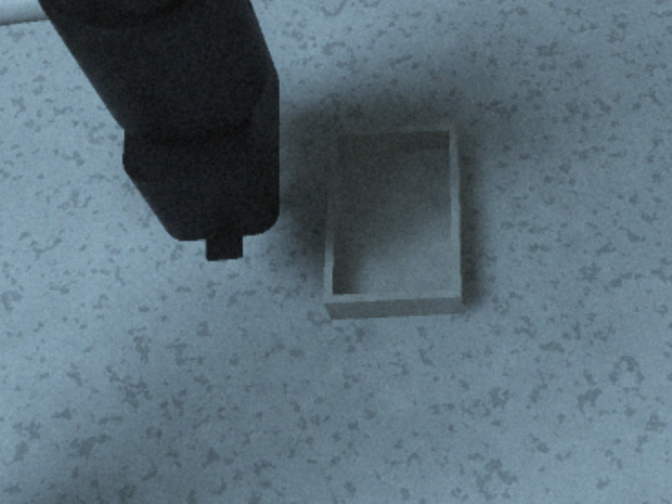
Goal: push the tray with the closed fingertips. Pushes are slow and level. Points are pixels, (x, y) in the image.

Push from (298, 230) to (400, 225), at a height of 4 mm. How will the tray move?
It slides along with almost no turn.
